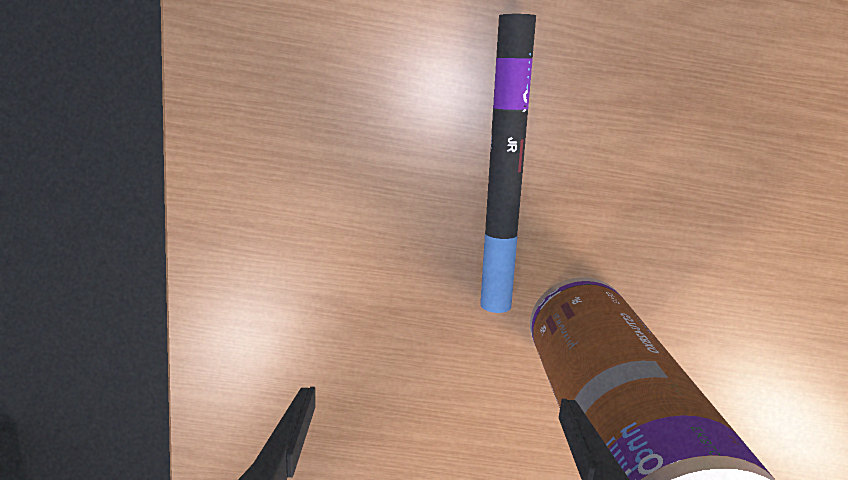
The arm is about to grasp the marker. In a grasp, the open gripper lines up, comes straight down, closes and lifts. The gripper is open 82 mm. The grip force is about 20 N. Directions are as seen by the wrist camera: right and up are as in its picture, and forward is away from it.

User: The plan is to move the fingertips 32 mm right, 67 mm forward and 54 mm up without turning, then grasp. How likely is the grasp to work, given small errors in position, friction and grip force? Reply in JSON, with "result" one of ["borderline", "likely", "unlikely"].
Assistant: {"result": "unlikely"}

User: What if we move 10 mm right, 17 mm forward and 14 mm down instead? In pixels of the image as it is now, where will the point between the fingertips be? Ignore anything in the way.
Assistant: (463, 425)

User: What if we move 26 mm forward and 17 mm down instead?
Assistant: (436, 423)

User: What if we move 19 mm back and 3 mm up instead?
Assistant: (439, 410)

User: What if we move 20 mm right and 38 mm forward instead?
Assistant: (483, 372)
